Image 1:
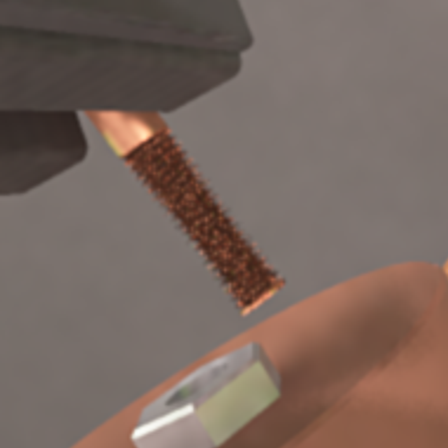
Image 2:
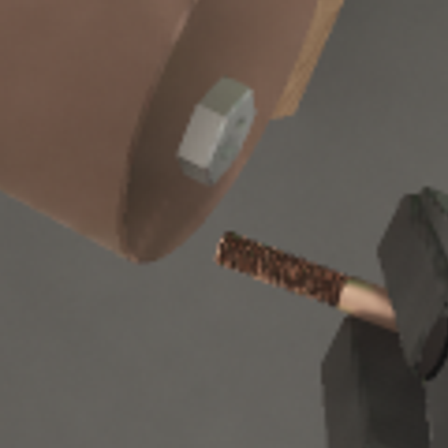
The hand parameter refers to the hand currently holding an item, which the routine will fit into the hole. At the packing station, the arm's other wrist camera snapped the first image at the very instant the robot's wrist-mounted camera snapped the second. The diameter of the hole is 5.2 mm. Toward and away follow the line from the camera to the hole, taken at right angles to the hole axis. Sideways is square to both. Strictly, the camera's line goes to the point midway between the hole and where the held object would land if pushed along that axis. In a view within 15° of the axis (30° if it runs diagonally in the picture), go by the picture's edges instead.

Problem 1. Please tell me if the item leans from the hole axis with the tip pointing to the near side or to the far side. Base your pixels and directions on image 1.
Near side
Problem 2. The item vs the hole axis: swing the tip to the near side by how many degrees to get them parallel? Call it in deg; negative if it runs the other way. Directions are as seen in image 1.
-4.8
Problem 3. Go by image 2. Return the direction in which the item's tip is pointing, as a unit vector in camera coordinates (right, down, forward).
[-0.90, -0.33, 0.29]
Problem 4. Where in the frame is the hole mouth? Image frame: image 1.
(196, 384)
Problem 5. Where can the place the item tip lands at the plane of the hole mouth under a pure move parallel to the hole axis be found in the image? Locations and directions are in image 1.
(293, 346)
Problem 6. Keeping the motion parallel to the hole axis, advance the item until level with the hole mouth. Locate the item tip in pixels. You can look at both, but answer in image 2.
(189, 229)
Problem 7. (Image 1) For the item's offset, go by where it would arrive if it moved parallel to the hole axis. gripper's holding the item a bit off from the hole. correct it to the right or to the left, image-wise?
to the left
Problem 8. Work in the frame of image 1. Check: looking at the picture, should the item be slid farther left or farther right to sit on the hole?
Farther left
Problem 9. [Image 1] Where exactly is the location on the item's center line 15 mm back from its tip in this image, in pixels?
(136, 131)
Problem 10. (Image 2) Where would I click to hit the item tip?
(222, 247)
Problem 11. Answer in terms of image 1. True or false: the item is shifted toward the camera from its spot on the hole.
True
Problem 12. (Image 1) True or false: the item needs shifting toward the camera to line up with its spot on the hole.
False
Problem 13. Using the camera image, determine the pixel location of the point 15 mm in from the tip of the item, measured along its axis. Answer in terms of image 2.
(353, 295)
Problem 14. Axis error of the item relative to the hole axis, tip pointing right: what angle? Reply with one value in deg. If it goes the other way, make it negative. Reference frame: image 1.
5.3
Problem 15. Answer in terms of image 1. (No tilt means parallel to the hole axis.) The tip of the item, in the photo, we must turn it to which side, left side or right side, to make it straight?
left
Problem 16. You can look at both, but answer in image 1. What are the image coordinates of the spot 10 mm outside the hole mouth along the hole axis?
(127, 275)
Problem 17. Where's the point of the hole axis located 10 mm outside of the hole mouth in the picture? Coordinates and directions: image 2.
(314, 180)
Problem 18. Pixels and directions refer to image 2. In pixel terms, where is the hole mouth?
(232, 139)
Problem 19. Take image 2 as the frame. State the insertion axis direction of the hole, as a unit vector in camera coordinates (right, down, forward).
[-0.86, -0.45, 0.26]
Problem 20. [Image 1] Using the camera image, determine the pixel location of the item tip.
(264, 298)
